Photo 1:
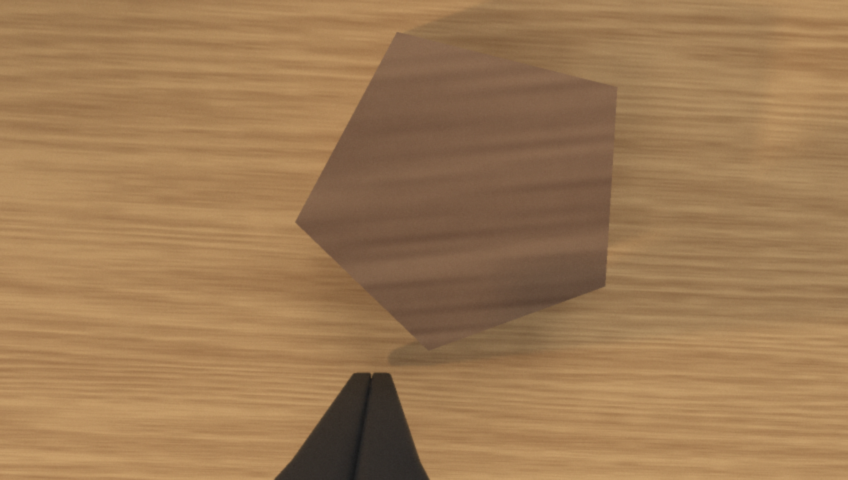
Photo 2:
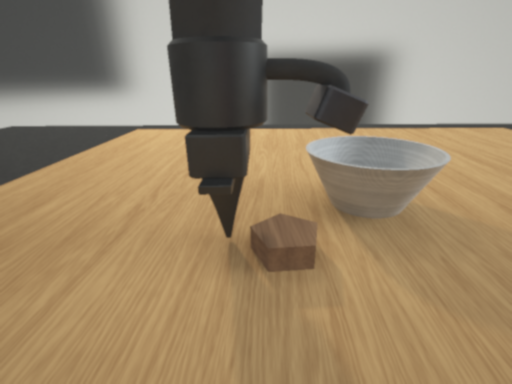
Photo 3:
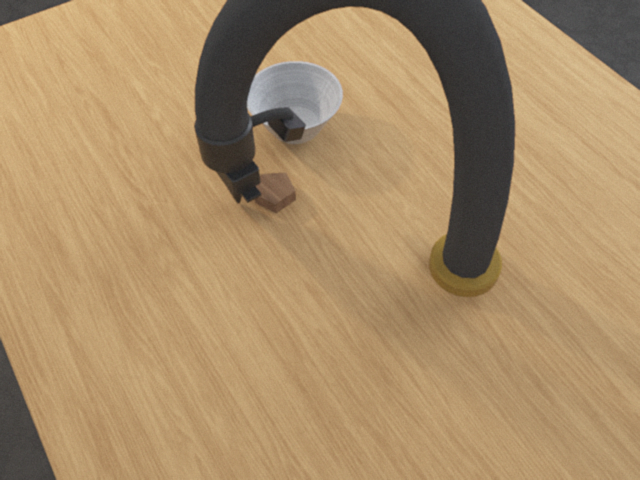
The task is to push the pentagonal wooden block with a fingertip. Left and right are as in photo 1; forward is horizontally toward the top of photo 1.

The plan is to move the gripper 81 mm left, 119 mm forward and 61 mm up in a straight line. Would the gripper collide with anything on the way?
Yes.
